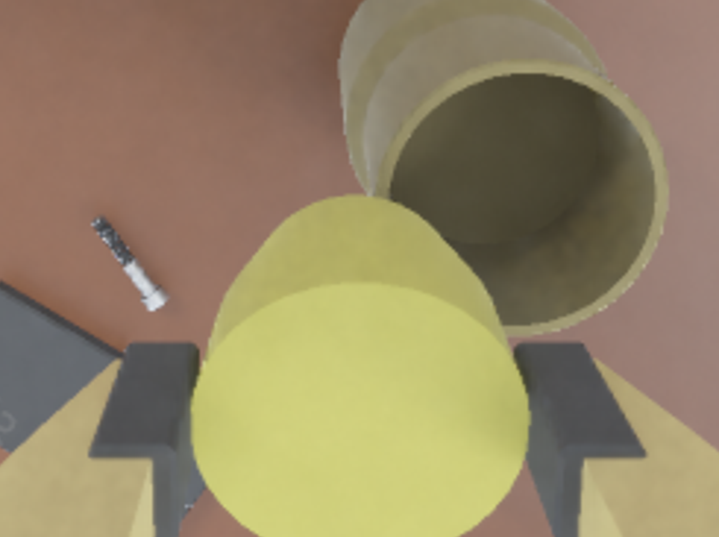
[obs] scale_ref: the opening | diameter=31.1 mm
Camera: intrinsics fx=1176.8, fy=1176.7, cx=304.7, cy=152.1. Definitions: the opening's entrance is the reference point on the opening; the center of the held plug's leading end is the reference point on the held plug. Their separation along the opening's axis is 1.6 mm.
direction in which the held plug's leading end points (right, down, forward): [0.02, -0.40, 0.92]

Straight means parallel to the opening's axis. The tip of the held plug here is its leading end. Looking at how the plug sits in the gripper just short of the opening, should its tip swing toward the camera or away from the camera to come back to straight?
Its tip should swing 7° away from the camera.
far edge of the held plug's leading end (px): [381, 365]
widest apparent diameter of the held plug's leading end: 199 px
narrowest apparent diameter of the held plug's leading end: 172 px
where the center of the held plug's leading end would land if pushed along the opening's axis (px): [353, 279]
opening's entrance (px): [521, 203]
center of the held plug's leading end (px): [354, 285]

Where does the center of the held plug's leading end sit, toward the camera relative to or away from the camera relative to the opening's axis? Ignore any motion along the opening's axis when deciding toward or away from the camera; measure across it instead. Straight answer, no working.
away

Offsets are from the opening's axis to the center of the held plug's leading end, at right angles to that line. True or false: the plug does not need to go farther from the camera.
True
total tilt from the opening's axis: 7°
